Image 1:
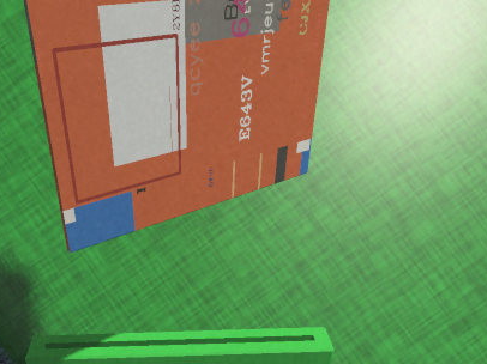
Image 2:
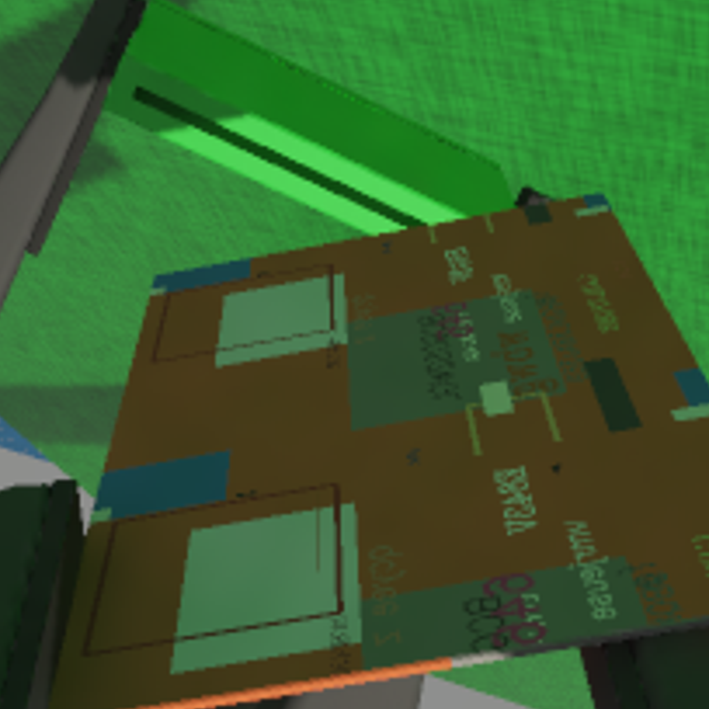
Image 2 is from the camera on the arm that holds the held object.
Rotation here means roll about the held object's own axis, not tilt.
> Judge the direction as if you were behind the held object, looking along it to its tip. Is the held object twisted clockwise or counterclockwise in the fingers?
counterclockwise
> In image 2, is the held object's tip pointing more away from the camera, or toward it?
away
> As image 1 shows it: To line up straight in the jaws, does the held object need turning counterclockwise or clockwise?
clockwise
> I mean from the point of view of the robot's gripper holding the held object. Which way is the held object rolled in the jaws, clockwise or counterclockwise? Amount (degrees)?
9.7° counterclockwise
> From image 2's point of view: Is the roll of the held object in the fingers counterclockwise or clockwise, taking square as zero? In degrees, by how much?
9.7° counterclockwise
